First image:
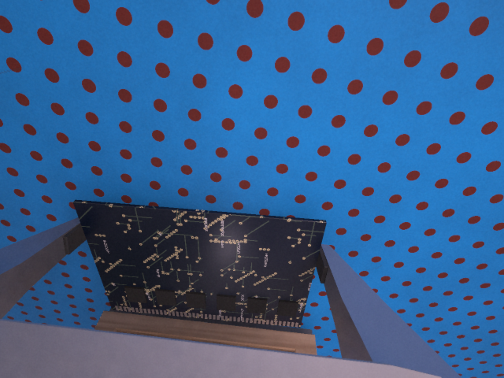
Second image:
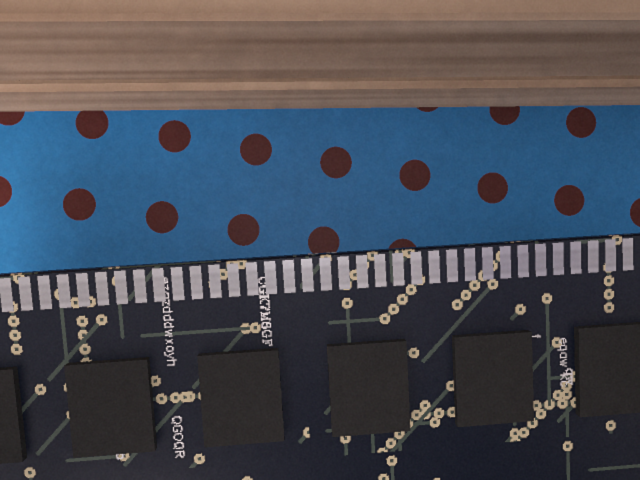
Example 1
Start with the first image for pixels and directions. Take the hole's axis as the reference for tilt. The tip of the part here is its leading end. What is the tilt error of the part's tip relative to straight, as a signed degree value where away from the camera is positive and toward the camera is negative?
-4.9°

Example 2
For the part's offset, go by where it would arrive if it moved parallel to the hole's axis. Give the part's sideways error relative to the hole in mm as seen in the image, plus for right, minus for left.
+1 mm

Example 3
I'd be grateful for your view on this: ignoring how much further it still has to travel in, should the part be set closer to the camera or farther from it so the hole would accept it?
closer

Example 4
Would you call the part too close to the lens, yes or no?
No
